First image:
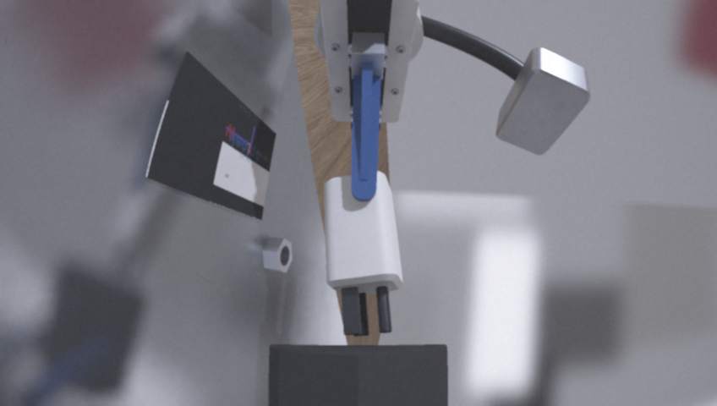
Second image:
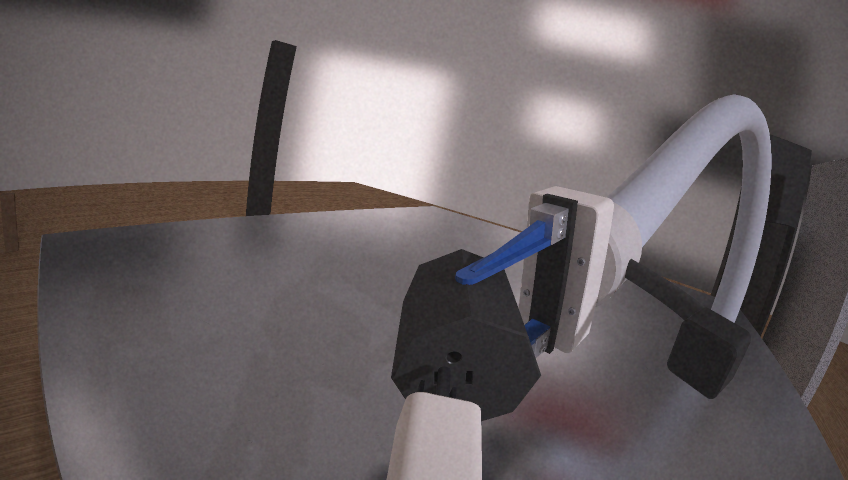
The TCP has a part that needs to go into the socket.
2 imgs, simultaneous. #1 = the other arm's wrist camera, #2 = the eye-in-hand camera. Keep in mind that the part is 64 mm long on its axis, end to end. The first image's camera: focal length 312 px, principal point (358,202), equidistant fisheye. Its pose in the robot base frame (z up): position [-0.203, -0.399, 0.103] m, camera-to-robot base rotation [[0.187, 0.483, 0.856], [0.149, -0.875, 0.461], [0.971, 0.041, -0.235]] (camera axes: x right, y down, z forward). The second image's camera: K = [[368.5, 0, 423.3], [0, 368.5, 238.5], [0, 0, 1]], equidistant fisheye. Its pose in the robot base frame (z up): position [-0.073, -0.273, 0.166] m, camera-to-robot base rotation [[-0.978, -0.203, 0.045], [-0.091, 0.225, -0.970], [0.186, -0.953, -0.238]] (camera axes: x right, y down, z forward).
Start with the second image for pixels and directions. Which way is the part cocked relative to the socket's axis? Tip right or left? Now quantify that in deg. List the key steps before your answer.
Tip at (440,379)
30 mm back along its center line: (434,444)
If it were straight, that would be at (440,441)
The difference has a component of 5.5 px left
At about 3.09 px/mm, that's 5.5 / 3.09 = 1.8 mm
Its rear end leans asin(1.8 / 30) = 3° that way, so its tip points right
=> right, 3°

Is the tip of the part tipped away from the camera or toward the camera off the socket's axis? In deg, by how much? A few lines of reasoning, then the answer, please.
If it were straight, the part would be seen about 43° from end-on
It's seen about 47° from end-on
Its rear end leans 47 - 43 = 4° away from the camera, so its tip points toward the camera
=> toward, 4°

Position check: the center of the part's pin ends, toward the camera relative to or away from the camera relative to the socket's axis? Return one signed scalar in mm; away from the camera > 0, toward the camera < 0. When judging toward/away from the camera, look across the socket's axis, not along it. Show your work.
The second image: tip at (440,379), socket at (453,369)
The first image: tip at (370,334), socket at (375,346)
Let g be the gap along the axis, d the offset away from the second image's camera, and s the offset to the right in the second image
s ≈ -5.2 mm
In the second image it looks 4.0 mm out along the axis: 0.67 g + 0.74 d + 0.02 s = 4.0
In the first image it looks 4.9 mm out along the axis: 1.0 g - 0.04 s = 4.9
Solving: g = 4.7 mm, d = 1.3 mm
=> 1.3

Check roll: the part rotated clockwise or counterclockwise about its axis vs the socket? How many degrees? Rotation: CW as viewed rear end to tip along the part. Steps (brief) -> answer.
Across its tip, its midline runs from (422,375) to (457,383)
Matched to the socket, that would run from (421,379) to (458,380)
So it's rolled about 15° clockwise
=> clockwise, 15°

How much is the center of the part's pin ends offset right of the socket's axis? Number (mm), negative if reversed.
-5.2
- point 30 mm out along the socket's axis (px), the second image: (456,427)
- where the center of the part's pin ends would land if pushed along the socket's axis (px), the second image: (440,371)
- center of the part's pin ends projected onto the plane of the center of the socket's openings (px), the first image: (370,346)
